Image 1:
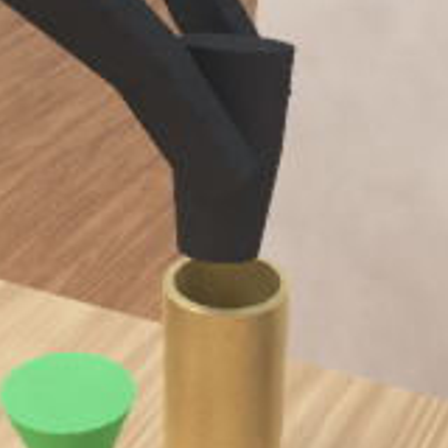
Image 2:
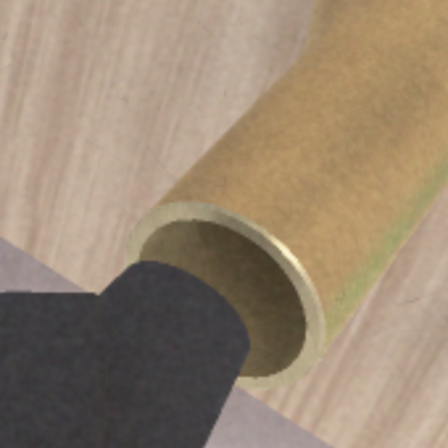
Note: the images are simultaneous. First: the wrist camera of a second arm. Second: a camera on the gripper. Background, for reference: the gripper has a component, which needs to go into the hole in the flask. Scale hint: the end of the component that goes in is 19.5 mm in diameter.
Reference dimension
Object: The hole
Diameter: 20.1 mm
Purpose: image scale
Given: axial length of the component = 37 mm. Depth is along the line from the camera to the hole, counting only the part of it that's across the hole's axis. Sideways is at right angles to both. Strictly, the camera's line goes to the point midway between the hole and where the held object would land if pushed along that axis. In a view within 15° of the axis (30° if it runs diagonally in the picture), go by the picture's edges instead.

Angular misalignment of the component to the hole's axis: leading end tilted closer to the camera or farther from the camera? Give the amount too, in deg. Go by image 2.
11° closer

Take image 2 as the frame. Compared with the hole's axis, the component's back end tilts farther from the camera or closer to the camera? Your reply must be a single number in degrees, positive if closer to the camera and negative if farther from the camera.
-11

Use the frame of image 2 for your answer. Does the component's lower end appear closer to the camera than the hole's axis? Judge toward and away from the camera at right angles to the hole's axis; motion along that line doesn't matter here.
Yes

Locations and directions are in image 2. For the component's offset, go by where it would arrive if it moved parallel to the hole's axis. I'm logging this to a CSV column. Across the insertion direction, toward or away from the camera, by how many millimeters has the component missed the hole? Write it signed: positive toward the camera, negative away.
5.3

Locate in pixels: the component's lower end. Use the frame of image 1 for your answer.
[218, 250]

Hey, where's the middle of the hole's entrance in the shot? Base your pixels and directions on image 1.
[227, 280]

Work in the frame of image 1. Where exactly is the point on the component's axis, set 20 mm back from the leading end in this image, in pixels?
[226, 141]

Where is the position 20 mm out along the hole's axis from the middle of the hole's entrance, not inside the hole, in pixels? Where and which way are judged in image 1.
[230, 184]

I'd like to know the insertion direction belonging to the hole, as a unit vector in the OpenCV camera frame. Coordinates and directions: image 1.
[-0.05, 0.83, 0.55]

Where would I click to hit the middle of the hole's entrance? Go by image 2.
[219, 300]

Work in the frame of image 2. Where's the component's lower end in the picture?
[184, 314]

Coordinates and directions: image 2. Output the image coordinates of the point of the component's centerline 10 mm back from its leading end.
[131, 389]

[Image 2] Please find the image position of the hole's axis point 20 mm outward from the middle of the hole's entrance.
[119, 417]

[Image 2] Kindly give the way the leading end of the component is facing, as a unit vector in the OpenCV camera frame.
[0.55, -0.66, 0.51]

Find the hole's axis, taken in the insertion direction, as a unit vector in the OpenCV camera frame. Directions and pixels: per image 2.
[0.56, -0.51, 0.66]

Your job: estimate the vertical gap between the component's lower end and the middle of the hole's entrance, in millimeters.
9.4

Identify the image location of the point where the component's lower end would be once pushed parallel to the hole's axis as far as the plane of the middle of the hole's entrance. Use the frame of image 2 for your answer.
[229, 263]

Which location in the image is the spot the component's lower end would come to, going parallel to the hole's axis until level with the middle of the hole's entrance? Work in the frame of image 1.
[217, 294]

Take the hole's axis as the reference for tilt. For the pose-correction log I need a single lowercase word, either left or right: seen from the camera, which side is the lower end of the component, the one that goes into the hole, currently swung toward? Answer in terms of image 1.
left

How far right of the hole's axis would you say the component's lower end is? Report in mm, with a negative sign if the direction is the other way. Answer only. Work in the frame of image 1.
-1.8

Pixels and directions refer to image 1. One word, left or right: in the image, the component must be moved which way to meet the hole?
right
